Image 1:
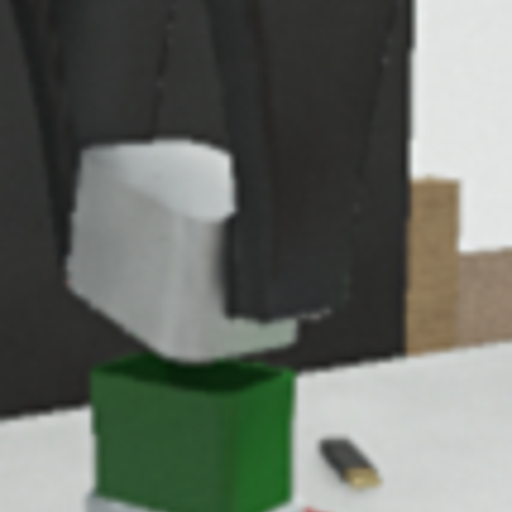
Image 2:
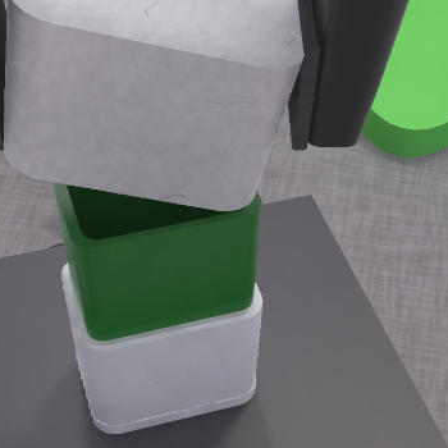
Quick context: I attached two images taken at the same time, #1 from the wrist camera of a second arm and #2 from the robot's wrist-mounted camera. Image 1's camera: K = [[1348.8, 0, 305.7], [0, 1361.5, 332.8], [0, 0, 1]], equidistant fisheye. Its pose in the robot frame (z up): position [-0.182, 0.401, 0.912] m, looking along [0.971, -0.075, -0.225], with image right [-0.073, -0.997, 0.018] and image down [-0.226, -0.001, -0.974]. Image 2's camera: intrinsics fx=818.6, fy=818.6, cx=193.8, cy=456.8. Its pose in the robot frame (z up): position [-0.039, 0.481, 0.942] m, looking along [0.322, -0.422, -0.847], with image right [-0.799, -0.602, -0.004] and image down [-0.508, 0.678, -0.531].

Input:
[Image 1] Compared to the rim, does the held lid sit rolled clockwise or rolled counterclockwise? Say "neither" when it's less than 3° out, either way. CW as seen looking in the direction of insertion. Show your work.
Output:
Across its bottom, its midline runs from [112, 320] to [240, 299]
Matched to the rim, that would run from [127, 328] to [225, 292]
So it's rolled about 16° clockwise
Answer: Clockwise
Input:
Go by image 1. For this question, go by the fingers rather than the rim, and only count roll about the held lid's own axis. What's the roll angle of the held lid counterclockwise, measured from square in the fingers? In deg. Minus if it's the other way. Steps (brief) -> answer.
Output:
Across its bottom, its midline runs from [112, 320] to [240, 299]
Square in the fingers, that would run from [112, 320] to [240, 299]
So it's rolled about 0°
Answer: 0
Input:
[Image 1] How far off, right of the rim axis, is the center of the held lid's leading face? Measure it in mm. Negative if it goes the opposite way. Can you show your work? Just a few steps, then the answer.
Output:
Bottom at [178, 309], rim at [192, 371]
Gap along the axis ≈ 9.8 mm
Pushed straight on, it lands at [178, 369]
Its miss has a component of 13.7 px left
Scale that way ≈ 6.18 px/mm
Offset = 13.7 / 6.18 = 2.2 mm
Answer: -2.2
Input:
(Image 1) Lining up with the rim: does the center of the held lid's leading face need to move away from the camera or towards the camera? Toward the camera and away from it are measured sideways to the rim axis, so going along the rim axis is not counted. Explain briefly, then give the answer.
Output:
Image 1: bottom at [178, 309], rim at [192, 371]
Image 2: bottom at [134, 136], rim at [155, 187]
Let g be the gap along the axis, d the offset away from image 1's camera, and s the offset to the right in image 1
s ≈ -2.2 mm
In image 1 it looks 9.8 mm out along the axis: 0.97 g + 0.25 d = 9.8
In image 2 it looks -2.6 mm across the axis (right is positive): -0.77 d + 0.64 s = -2.6
Solving: g = 9.7 mm, d = 1.5 mm
Answer: Towards
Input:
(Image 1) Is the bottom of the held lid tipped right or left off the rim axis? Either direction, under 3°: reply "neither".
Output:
Left
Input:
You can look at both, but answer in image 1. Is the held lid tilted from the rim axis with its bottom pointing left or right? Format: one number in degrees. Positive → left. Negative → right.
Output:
7
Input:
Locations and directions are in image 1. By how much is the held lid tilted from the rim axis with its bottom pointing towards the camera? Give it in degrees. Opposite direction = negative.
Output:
-10
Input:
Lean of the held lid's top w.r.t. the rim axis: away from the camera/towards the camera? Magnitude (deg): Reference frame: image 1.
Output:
Towards, 10°
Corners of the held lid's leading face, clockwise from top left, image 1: [55, 278], [180, 261], [308, 342], [177, 367]
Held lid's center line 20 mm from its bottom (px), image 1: [195, 190]
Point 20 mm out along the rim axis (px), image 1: [192, 247]
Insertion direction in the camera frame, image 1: [-0.02, 0.97, 0.23]
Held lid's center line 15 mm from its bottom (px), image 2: [152, 38]
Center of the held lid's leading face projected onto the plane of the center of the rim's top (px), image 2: [138, 191]
